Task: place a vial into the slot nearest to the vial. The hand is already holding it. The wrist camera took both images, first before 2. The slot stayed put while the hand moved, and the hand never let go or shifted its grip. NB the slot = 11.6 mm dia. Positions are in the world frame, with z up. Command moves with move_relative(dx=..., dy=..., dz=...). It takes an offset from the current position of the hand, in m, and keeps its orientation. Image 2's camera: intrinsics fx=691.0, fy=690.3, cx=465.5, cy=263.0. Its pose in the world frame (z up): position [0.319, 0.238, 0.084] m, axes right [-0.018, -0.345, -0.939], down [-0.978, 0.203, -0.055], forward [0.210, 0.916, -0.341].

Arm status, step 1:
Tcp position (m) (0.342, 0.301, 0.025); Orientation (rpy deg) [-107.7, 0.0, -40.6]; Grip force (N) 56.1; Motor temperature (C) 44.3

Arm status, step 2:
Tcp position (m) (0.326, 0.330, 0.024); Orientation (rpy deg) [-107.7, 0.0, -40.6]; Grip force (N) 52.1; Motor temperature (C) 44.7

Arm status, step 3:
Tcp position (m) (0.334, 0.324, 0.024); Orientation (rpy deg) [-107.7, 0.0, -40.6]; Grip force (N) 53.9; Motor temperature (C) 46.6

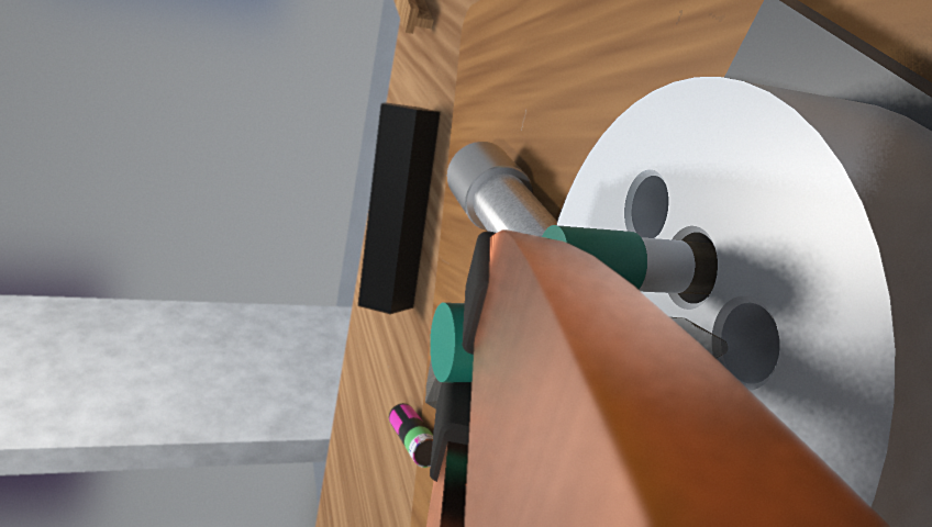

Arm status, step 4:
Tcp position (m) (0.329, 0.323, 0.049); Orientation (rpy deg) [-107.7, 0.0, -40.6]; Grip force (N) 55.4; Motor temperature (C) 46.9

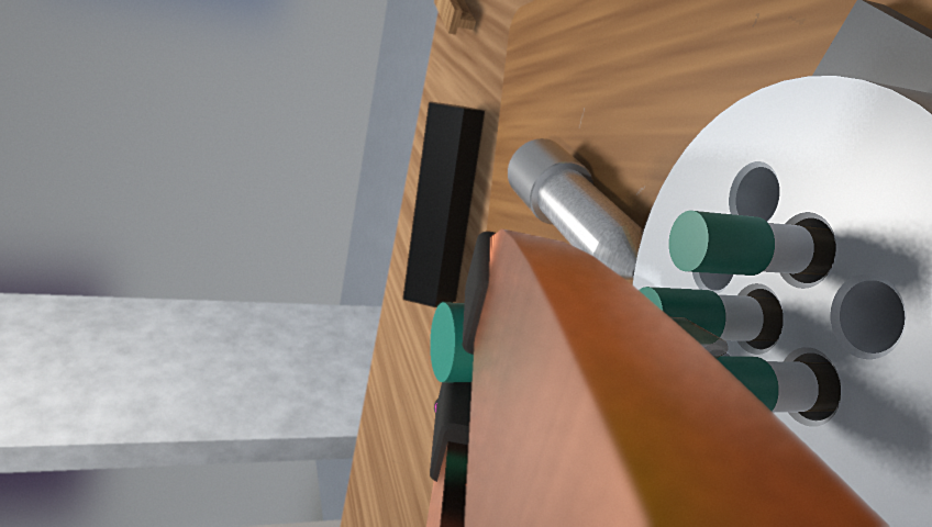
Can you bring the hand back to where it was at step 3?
move_relative(dx=0.005, dy=0.001, dz=-0.025)
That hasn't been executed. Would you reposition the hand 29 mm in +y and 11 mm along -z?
move_relative(dx=0.000, dy=0.029, dz=-0.011)
